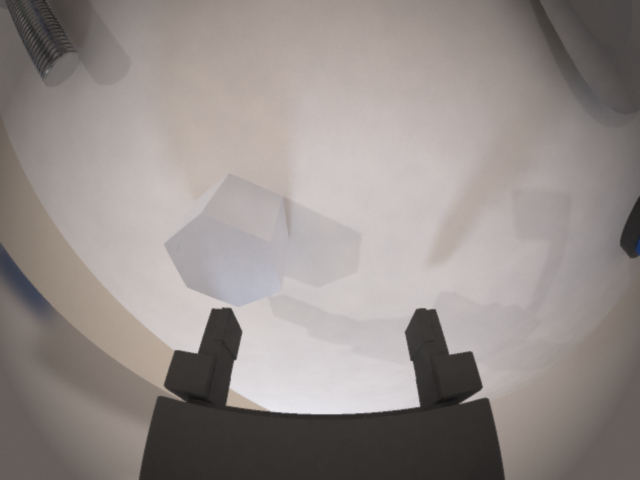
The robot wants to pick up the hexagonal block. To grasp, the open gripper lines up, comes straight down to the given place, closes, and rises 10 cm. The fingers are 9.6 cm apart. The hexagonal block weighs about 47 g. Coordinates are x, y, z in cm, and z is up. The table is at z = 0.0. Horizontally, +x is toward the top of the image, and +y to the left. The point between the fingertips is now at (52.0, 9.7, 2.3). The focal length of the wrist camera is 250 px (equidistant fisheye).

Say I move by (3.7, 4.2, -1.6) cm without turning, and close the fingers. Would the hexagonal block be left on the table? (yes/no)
no

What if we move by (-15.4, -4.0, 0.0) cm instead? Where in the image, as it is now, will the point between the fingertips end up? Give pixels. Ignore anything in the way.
(359, 395)

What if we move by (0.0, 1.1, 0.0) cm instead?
(303, 323)

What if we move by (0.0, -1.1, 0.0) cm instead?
(343, 323)

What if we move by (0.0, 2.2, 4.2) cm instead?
(275, 396)
